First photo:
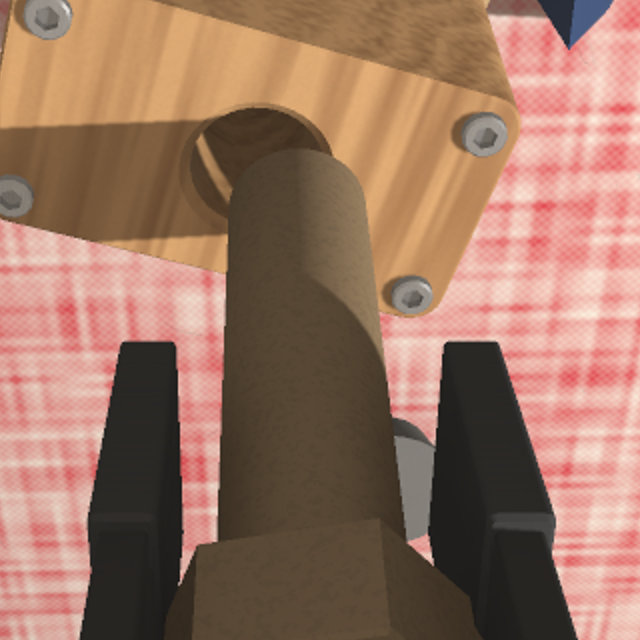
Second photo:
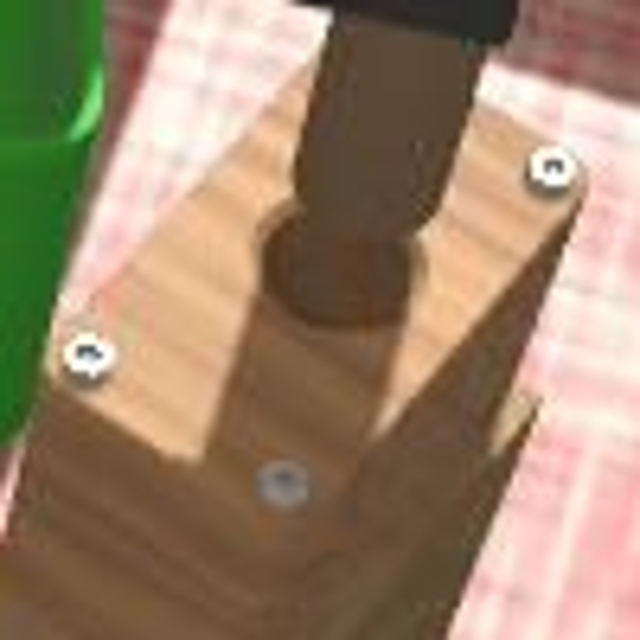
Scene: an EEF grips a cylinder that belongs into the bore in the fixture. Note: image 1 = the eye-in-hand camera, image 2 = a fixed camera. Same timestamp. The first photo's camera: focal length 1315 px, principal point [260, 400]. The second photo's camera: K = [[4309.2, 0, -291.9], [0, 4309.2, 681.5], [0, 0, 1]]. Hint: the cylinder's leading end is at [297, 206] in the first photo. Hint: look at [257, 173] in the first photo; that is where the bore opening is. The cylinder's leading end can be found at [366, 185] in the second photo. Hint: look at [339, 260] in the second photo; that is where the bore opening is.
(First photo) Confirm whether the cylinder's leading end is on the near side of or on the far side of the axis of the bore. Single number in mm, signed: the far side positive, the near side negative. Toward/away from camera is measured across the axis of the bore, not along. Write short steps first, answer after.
The first photo: leading end at [297, 206], bore at [257, 173]
The second photo: leading end at [366, 185], bore at [339, 260]
Let g be the gap along the axis, d the offset away from the first photo's camera, and s the offset to the right in the first photo
s ≈ 5.8 mm
In the first photo it looks 4.6 mm out along the axis: 0.5 g + 0.86 d - 0.02 s = 4.6
In the second photo it looks 10.2 mm out along the axis: 0.62 g - 0.02 d + 0.78 s = 10.2
Solving: g = 9.2 mm, d = 0.2 mm
Final answer: 0.2
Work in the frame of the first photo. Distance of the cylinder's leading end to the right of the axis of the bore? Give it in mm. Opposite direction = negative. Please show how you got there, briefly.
Leading end at [297, 206], bore at [257, 173]
Gap along the axis ≈ 9.0 mm
Pushed straight in, it lands at [295, 174]
Its miss has a component of 38.8 px right
Scale that way ≈ 6.65 px/mm
Offset = 38.8 / 6.65 = 5.8 mm
Final answer: 5.8
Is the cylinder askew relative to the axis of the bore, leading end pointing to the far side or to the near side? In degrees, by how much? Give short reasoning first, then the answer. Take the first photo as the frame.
If it were straight, the cylinder would be seen about 32° from end-on
It's seen about 30° from end-on
Its back end leans 32 - 30 = 2° to the near side, so its leading end points to the far side
Final answer: 2° to the far side
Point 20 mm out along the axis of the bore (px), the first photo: [256, 247]
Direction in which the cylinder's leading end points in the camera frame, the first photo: [0.00, -0.63, 0.78]
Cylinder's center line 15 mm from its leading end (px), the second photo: [387, 111]
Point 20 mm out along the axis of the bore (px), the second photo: [369, 165]
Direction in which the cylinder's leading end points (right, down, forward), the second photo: [-0.05, 0.52, 0.85]
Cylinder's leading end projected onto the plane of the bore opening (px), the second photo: [352, 227]
